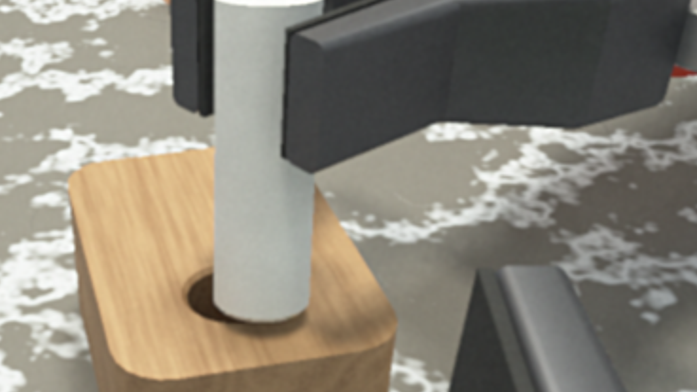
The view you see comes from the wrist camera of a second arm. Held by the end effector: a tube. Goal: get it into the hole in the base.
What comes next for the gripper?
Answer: Tilt the tube's upper end 11° to the near side, pivoting on its lower end. Shift the tube 5.2 mm left and 6.1 mm to the far side. Then push it straight in.
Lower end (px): (261, 303)
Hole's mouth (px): (234, 292)
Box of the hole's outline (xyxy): [186, 266, 281, 320]
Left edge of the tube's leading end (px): (218, 303)
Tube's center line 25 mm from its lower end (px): (264, 176)
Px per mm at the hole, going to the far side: 3.0
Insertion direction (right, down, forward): [0.03, 0.79, 0.62]
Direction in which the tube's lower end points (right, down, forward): [0.01, 0.89, 0.45]
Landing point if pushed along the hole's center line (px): (261, 311)
